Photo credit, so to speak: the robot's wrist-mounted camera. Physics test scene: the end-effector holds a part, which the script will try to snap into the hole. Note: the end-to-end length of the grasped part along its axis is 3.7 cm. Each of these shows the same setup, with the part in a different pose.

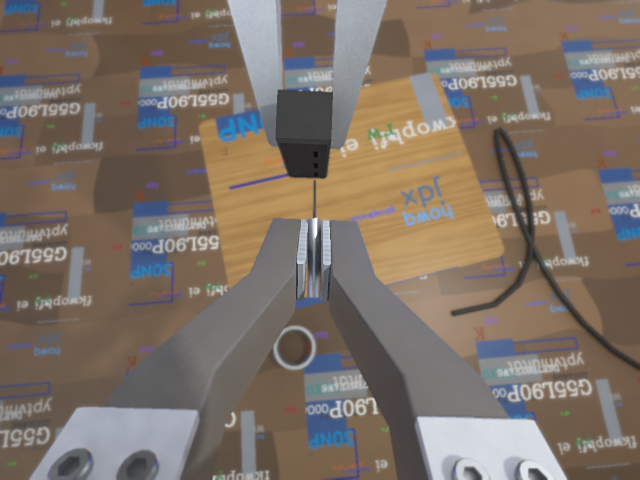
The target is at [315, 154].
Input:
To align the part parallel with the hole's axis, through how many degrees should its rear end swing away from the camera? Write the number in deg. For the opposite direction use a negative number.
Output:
-1

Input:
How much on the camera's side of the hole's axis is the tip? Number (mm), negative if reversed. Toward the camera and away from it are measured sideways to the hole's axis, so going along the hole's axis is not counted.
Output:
+1.1

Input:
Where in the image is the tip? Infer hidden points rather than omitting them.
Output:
[314, 181]

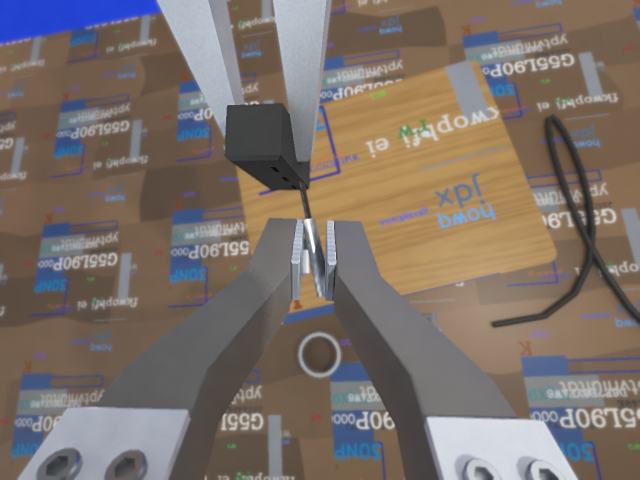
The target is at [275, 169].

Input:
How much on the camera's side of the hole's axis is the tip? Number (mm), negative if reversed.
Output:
-3.3

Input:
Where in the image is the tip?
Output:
[301, 182]

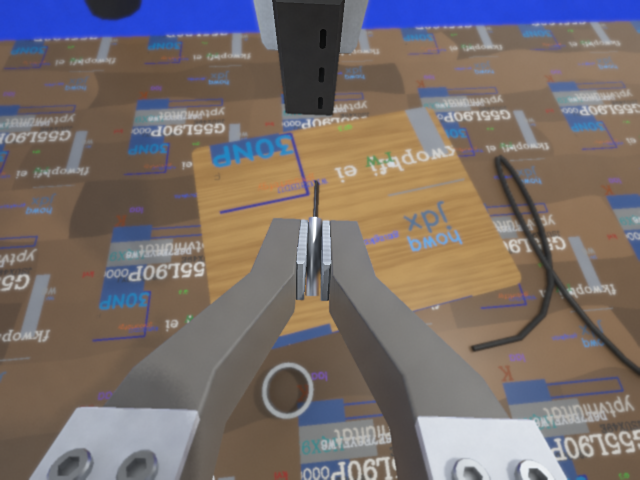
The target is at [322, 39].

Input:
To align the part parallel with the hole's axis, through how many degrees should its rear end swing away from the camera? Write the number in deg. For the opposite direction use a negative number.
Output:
-9

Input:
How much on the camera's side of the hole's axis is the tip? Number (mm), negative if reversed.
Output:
-31.8

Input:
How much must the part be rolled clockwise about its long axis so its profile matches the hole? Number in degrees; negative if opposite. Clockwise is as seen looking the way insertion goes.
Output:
+11

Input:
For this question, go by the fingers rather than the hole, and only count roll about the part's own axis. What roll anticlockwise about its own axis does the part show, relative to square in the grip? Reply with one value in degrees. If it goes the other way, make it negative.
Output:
+11

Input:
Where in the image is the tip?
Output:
[317, 182]

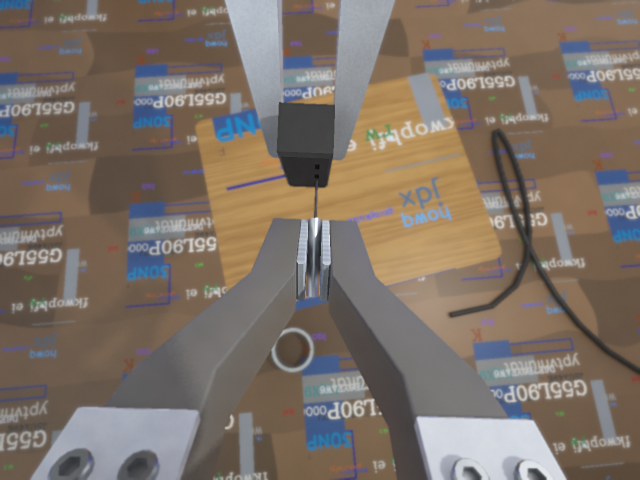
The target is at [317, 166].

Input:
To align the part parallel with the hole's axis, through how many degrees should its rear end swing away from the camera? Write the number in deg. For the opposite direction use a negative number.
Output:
0

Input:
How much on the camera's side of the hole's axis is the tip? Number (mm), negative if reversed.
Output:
0.0

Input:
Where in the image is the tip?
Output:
[316, 181]

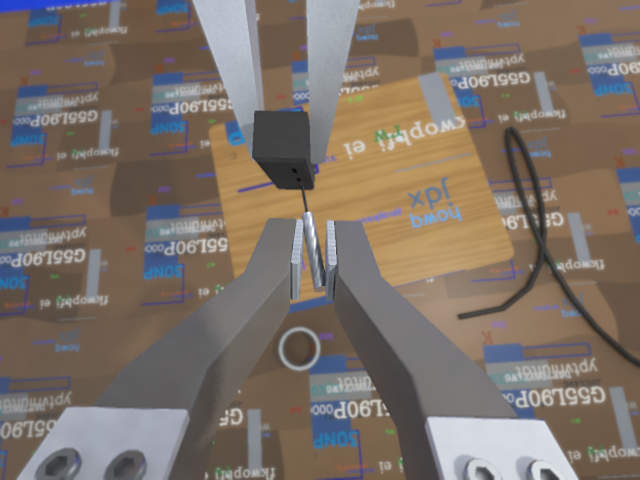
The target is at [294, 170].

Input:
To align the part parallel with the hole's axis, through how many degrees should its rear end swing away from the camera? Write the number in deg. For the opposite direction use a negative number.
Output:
+19

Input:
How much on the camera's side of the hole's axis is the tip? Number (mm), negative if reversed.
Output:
-0.6

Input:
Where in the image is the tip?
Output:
[301, 185]
